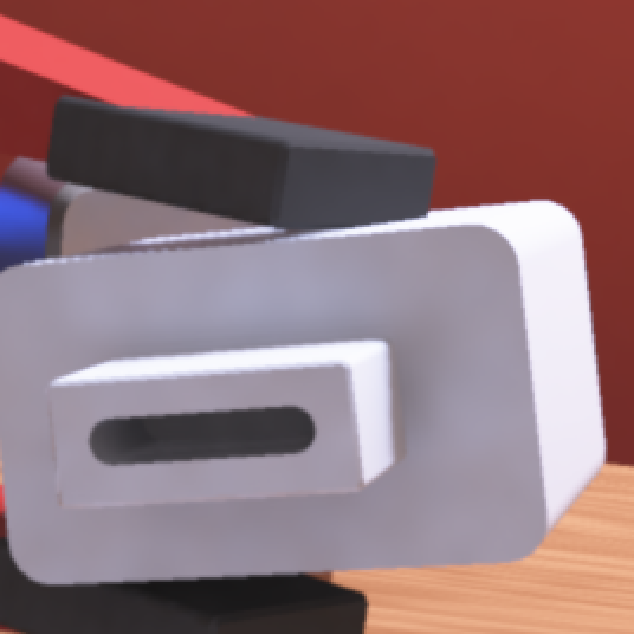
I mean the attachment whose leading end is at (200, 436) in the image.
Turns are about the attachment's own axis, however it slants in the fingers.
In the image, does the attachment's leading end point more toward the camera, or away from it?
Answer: toward
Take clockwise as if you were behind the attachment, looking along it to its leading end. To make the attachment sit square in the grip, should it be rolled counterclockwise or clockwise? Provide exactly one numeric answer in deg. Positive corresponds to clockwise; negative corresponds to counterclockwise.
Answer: -15
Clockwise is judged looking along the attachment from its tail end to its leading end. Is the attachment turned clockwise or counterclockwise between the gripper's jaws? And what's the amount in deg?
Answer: clockwise, 15°
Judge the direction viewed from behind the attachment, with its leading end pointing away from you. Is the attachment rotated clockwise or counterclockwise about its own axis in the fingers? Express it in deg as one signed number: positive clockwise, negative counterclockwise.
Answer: 15
